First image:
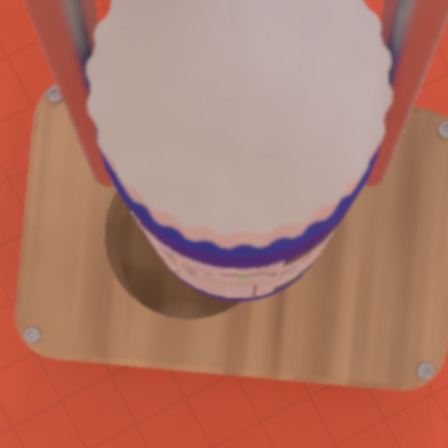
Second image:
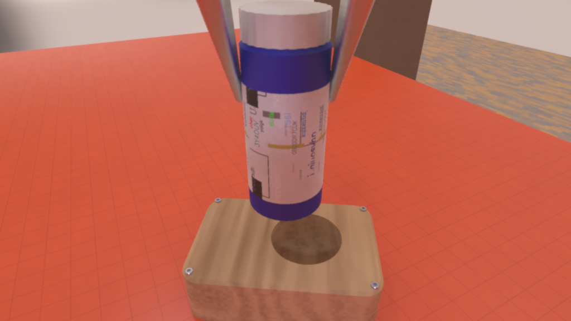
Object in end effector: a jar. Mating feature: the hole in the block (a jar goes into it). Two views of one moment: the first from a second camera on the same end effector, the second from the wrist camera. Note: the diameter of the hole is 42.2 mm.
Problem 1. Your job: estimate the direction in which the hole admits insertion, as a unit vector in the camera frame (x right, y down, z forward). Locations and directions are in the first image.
[0.00, 0.02, 1.00]
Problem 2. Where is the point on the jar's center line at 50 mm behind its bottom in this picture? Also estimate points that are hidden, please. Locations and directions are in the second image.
(285, 116)
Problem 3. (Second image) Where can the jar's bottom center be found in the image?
(285, 199)
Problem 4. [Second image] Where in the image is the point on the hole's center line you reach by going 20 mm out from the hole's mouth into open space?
(307, 211)
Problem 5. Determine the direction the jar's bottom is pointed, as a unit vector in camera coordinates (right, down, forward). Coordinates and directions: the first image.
[0.00, 0.02, 1.00]
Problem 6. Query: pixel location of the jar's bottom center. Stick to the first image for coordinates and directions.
(239, 212)
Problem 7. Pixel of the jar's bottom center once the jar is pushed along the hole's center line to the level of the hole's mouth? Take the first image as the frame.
(239, 231)
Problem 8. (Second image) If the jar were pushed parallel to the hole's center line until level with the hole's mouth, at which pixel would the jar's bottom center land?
(285, 237)
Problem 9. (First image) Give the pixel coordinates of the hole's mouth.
(189, 234)
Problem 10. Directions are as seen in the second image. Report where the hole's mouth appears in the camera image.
(306, 236)
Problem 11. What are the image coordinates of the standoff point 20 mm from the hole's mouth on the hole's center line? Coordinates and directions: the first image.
(185, 222)
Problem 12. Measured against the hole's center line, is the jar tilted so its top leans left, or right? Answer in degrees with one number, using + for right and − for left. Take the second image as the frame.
0
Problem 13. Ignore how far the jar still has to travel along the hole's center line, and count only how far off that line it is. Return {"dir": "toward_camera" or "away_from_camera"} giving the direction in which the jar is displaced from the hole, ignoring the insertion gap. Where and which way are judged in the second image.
{"dir": "toward_camera"}
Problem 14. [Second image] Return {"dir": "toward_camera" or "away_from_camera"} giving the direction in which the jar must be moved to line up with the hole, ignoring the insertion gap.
{"dir": "away_from_camera"}
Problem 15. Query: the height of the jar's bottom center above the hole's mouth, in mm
29 mm
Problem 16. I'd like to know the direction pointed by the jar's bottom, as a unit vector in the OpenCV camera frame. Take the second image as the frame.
[0.00, 0.85, 0.53]
